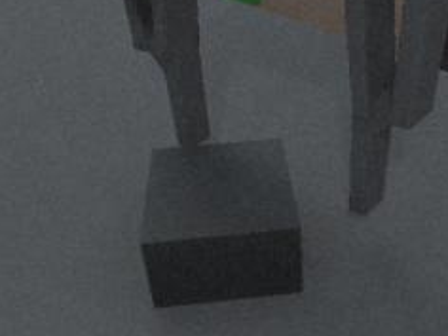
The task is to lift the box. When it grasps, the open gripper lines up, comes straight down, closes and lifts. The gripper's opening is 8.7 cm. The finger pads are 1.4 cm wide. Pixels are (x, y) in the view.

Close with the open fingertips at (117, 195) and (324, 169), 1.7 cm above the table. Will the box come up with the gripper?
Yes.
